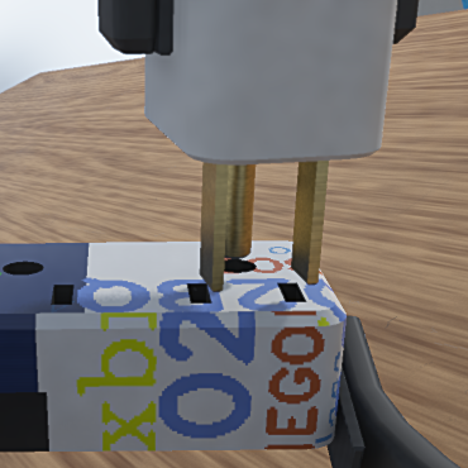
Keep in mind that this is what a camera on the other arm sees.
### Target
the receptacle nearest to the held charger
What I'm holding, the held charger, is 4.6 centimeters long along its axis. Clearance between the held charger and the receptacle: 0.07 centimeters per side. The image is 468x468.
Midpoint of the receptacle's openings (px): (240, 279)
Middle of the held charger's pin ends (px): (246, 268)
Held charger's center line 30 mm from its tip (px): (258, 36)
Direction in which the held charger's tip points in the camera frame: [0.01, 0.90, 0.43]
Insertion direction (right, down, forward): [0.01, 0.90, 0.43]
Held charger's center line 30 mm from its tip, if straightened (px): (258, 36)
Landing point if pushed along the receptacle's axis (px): (245, 291)
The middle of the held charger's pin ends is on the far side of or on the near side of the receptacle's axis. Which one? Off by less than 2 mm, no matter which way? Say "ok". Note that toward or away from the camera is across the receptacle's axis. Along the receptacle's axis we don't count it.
Near side
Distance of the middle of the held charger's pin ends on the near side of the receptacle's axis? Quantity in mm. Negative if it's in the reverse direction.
4.8
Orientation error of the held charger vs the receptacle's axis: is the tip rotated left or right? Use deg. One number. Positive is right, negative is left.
0
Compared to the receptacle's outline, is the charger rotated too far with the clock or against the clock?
against
